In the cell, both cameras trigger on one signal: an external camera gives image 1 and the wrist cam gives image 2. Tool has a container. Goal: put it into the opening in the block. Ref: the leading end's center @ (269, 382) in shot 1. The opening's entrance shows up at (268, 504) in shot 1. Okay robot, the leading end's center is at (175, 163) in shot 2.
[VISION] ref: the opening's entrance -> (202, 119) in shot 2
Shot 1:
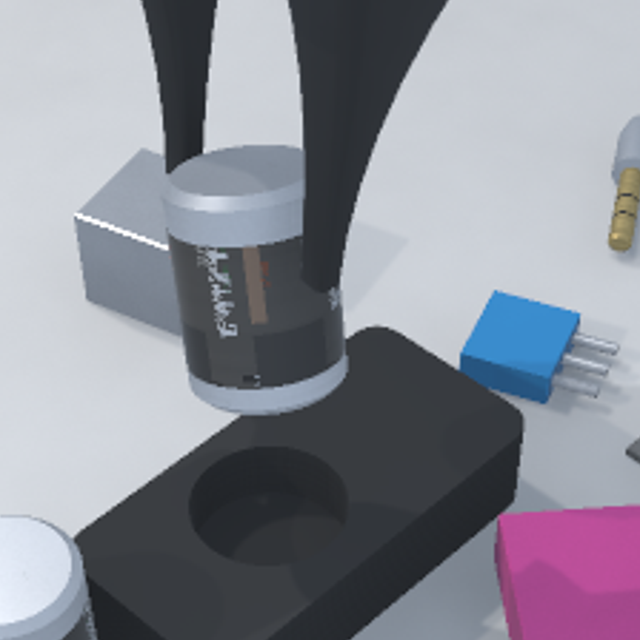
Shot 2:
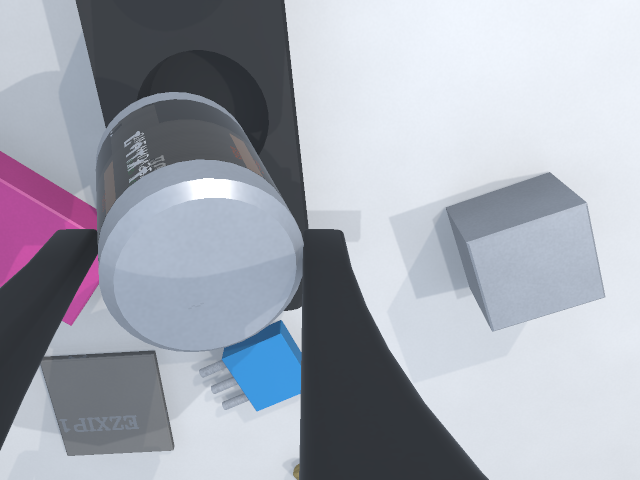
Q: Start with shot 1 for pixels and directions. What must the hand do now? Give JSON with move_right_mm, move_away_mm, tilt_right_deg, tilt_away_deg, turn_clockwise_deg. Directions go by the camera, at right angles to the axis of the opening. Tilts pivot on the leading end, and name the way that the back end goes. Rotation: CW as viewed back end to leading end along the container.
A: {"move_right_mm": -1.2, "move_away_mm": -0.7, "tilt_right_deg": 4, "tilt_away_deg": -18, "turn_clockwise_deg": 0}
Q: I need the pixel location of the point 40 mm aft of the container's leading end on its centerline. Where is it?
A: (246, 189)
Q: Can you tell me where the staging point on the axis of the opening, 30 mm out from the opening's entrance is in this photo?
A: (264, 405)
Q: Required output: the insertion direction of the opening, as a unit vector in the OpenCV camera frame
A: [0.02, 0.62, 0.79]
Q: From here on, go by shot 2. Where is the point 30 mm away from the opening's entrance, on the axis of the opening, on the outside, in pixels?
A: (180, 149)
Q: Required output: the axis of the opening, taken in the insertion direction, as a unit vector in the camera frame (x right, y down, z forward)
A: [0.00, -0.41, 0.91]
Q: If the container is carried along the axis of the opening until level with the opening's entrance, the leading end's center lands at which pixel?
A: (202, 124)
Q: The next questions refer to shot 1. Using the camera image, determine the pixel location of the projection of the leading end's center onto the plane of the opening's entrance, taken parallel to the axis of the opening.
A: (274, 501)
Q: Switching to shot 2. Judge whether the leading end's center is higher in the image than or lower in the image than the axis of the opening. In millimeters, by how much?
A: lower, 1.4 mm
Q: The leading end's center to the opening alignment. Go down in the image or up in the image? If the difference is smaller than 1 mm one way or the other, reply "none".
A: up
